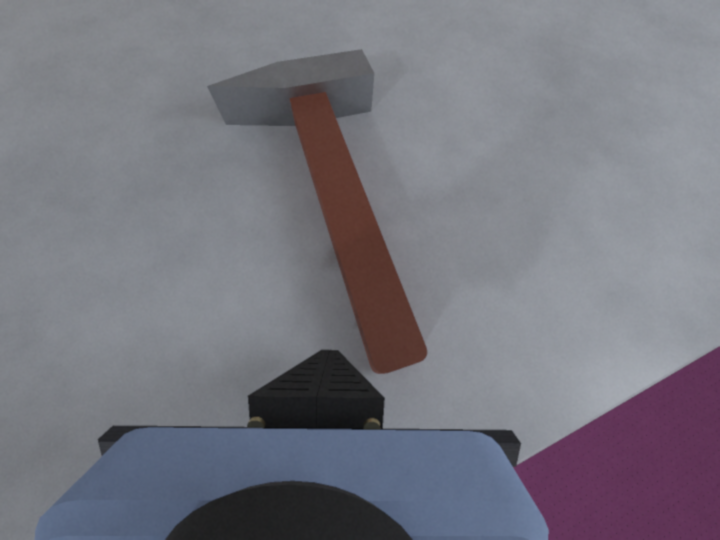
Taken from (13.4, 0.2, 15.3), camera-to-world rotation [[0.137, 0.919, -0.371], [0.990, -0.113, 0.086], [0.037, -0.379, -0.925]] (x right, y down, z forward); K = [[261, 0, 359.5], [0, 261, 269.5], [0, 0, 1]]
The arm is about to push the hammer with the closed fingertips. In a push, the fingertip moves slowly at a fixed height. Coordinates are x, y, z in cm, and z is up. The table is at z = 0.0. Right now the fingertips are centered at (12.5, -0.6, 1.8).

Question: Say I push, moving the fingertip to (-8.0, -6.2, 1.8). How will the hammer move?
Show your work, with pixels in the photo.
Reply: The push goes from (329, 360) to (231, 88).
In the photo, it goes mostly up.
The center of mass is at (312, 101).
The push's line passes left of the center of mass.
Pushing up, left of the center of mass, turns it clockwise.
Answer: It slides, and turns clockwise by about 15° (seen from above).

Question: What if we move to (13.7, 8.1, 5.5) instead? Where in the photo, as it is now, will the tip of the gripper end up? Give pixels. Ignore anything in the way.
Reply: (562, 352)

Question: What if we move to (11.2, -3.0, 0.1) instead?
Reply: (286, 342)

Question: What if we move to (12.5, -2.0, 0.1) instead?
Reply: (306, 365)

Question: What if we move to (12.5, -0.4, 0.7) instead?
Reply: (335, 360)
